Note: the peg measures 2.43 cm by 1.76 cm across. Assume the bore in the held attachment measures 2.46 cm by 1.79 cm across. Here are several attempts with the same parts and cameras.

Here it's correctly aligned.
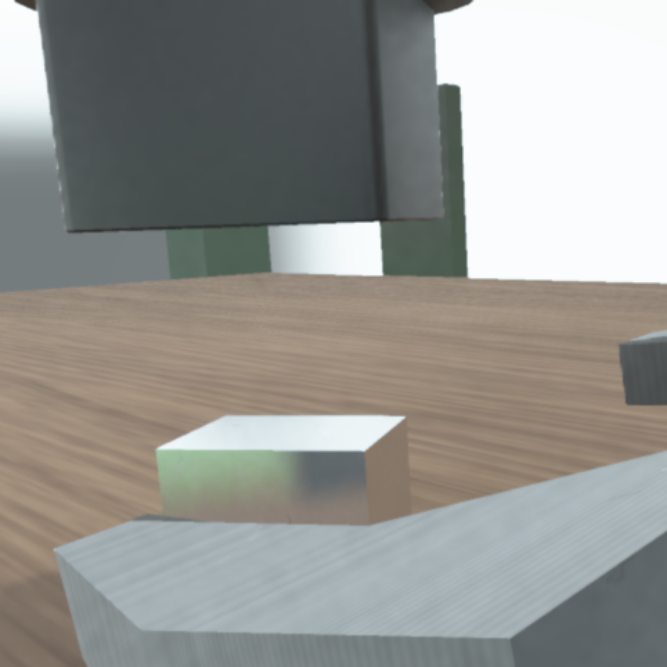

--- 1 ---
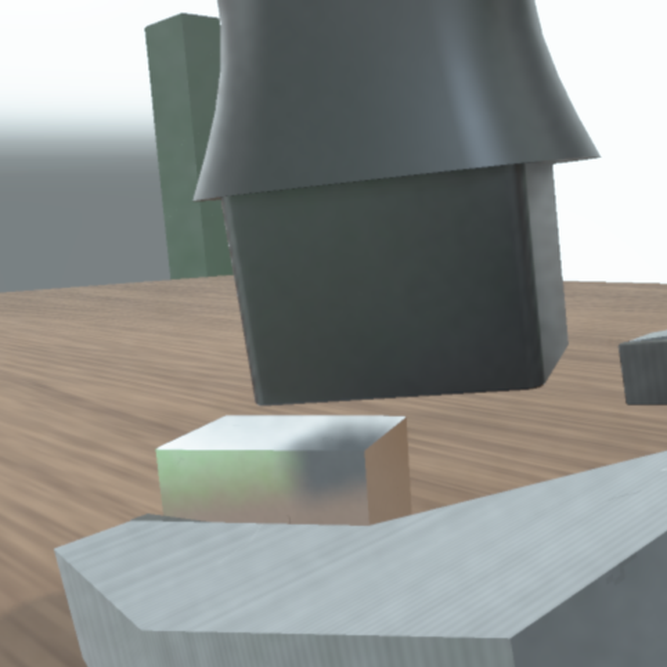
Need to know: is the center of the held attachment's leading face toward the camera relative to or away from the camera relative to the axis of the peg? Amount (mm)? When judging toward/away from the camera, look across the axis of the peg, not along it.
7 mm away

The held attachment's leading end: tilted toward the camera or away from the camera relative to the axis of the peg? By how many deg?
1° away
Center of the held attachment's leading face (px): [423, 373]
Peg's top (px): [288, 431]

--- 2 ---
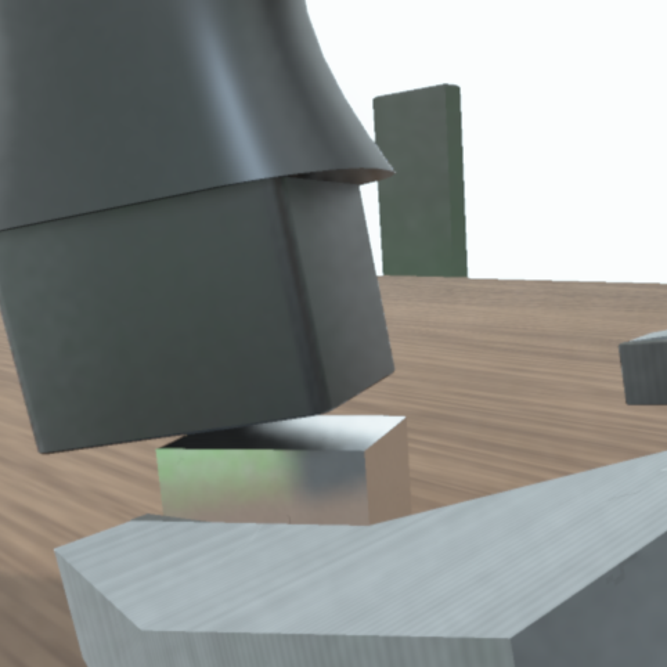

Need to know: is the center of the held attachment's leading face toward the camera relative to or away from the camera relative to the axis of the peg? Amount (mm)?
3 mm away

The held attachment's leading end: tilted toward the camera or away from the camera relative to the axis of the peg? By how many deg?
3° toward
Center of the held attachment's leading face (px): [231, 410]
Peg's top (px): [288, 431]

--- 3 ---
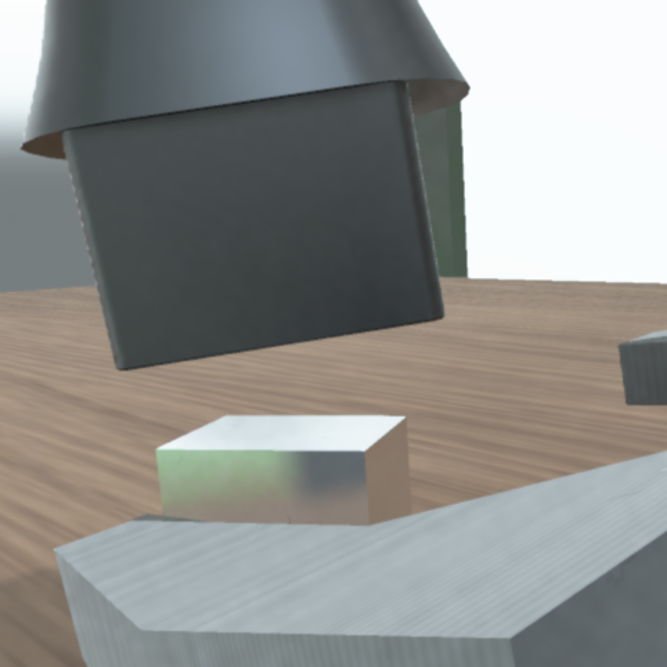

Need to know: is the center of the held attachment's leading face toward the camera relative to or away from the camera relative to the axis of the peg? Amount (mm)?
1 mm away

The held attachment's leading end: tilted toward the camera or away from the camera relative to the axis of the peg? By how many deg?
2° toward
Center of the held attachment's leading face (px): [297, 333]
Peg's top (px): [288, 431]

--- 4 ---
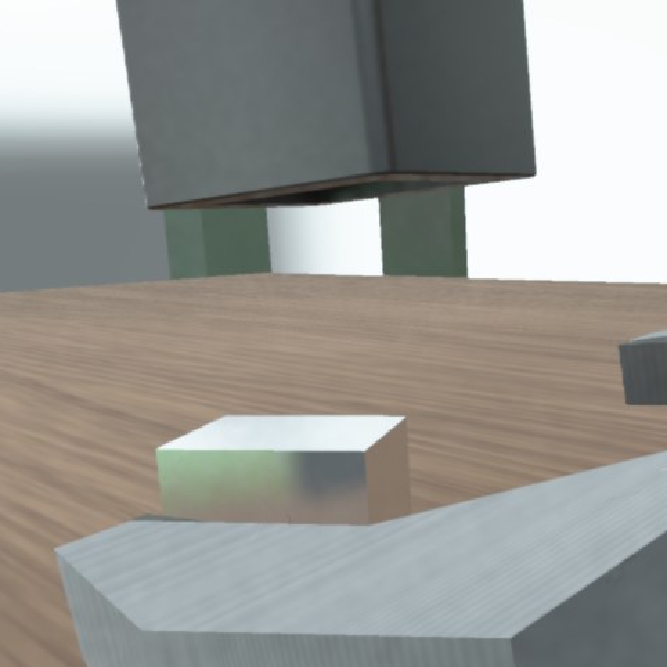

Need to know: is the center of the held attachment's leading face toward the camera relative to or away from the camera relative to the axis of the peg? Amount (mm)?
4 mm toward

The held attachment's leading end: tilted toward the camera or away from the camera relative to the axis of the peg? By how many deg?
2° toward
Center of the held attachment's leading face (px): [345, 193]
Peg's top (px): [288, 431]

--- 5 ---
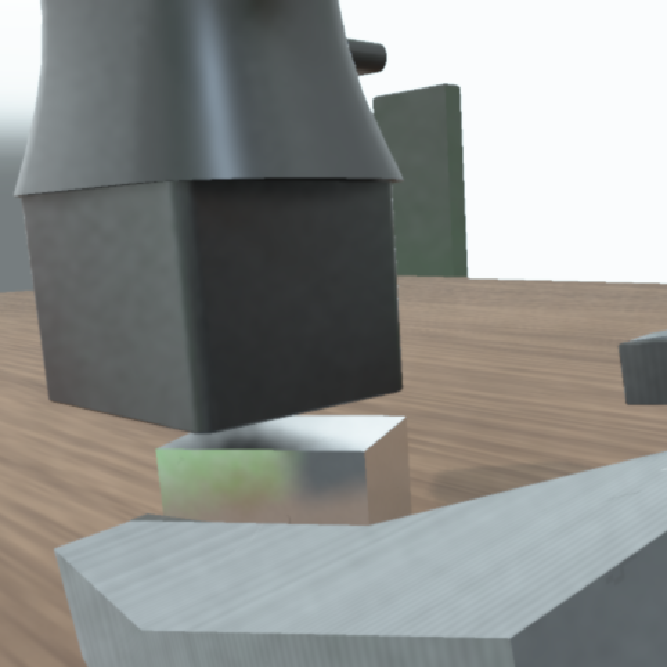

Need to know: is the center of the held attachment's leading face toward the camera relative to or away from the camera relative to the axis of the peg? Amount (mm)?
3 mm away

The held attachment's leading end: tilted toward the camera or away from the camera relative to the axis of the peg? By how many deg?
0°
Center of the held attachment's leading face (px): [225, 395]
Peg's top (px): [288, 431]
